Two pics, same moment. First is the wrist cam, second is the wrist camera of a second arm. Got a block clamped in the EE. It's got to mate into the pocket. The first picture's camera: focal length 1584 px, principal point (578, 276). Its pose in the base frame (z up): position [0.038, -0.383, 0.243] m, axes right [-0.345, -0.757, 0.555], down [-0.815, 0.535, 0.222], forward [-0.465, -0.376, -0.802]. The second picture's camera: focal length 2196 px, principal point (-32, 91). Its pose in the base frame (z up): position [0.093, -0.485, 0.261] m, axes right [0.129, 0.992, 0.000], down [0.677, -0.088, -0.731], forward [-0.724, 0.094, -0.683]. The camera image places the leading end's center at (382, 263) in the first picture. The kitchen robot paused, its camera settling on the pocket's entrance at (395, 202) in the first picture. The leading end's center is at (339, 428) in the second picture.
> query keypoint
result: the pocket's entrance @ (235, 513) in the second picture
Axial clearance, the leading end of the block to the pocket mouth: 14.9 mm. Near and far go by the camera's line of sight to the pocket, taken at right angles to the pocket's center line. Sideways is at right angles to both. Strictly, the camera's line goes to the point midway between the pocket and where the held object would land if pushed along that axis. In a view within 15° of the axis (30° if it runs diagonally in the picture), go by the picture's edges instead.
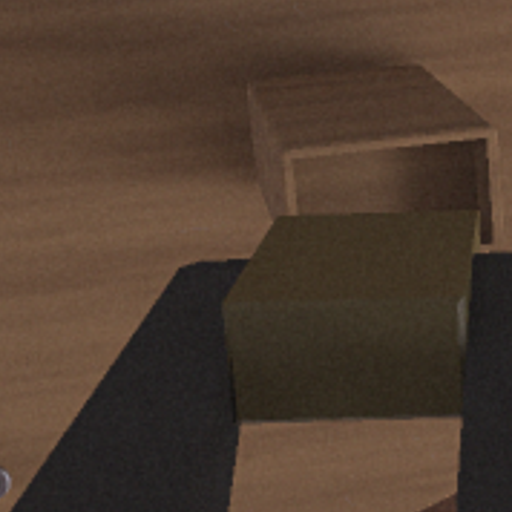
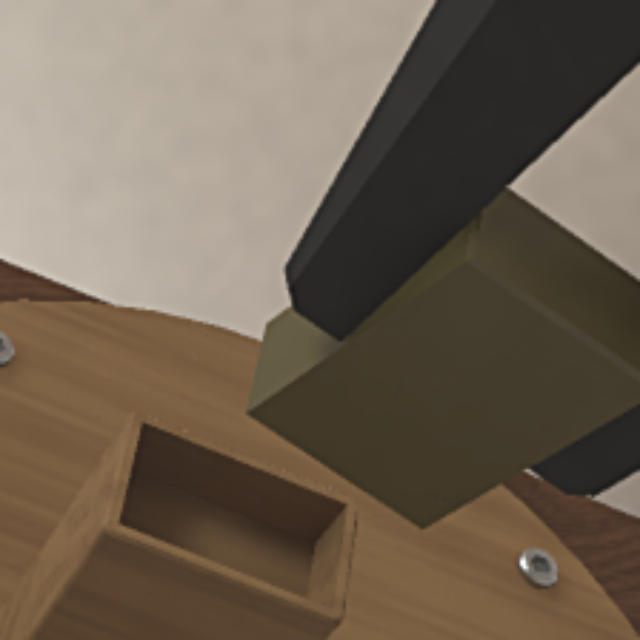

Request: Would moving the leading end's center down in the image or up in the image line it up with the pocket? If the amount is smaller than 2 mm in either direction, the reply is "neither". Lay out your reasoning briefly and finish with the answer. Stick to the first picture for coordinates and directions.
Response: Leading end at (382, 263), pocket at (395, 202)
Gap along the axis ≈ 14.9 mm
Pushed straight in, it lands at (362, 229)
Its miss has a component of 25.0 px down in the image
Scale that way ≈ 8.28 px/mm
Offset = 25.0 / 8.28 = 3.0 mm
Answer: up

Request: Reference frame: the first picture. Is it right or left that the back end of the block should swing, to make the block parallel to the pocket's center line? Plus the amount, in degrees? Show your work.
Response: Leading end at (382, 263)
30 mm back along its center line: (348, 357)
If it were straight, that would be at (433, 351)
The difference has a component of 83.8 px left
At about 11.0 px/mm, that's 83.8 / 11.0 = 7.6 mm
Its back end leans asin(7.6 / 30) = 15° that way, so its leading end points right
Answer: right, 15°
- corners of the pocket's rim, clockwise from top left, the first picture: (291, 158), (486, 137), (494, 243), (303, 267)
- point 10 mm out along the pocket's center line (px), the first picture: (410, 222)
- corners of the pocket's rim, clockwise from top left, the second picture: (142, 421), (347, 504), (332, 609), (118, 523)
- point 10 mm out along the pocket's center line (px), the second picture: (275, 461)
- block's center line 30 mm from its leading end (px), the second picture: (559, 284)
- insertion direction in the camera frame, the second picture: [-0.30, 0.64, 0.70]
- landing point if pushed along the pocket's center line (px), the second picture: (278, 507)

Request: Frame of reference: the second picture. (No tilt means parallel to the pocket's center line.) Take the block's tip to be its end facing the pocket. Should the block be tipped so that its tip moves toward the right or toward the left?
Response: Its tip should move toward the right.
